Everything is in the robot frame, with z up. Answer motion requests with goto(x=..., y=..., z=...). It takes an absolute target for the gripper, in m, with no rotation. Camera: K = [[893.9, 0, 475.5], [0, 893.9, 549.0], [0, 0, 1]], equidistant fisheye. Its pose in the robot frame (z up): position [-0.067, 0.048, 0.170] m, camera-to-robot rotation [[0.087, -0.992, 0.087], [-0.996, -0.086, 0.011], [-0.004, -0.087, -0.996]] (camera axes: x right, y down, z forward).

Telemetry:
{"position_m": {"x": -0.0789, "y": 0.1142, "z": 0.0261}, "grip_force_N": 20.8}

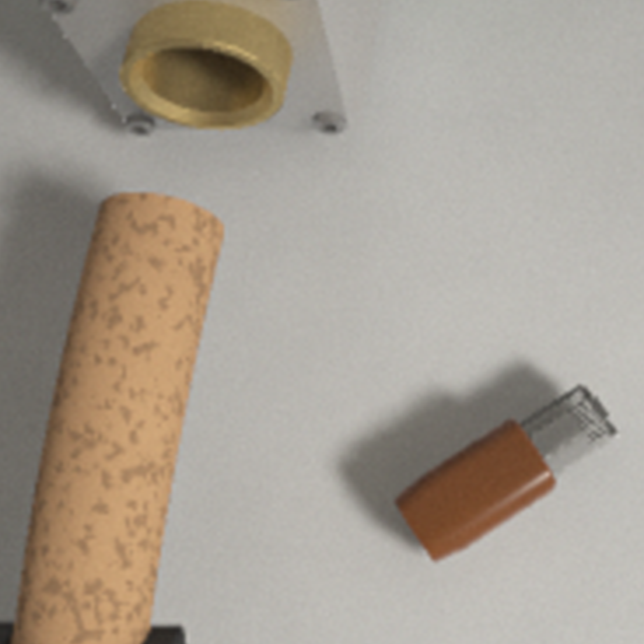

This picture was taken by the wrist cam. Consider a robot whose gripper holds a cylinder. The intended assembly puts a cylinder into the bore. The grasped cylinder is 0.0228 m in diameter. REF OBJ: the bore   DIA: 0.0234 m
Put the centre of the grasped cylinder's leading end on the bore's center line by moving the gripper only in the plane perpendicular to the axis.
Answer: goto(x=-0.0789, y=0.1124, z=0.0265)
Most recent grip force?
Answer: 20.8 N
